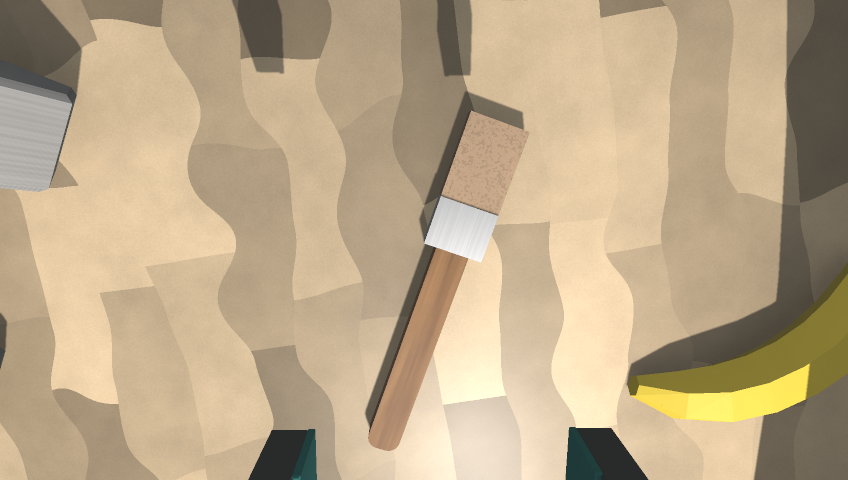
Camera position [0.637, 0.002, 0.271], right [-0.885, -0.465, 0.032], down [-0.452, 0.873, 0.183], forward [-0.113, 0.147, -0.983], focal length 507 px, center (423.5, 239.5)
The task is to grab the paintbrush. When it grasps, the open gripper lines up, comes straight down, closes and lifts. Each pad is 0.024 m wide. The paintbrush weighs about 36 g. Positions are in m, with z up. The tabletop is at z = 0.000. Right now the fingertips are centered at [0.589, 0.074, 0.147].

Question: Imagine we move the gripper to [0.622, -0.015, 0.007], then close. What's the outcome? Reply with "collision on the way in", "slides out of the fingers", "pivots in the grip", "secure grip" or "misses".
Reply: collision on the way in

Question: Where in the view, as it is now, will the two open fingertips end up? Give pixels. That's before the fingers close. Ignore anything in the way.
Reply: [381, 128] and [514, 130]

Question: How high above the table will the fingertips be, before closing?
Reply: 0.007 m

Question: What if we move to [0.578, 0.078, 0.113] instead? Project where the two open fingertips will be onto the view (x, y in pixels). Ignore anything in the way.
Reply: [358, 430] and [557, 428]
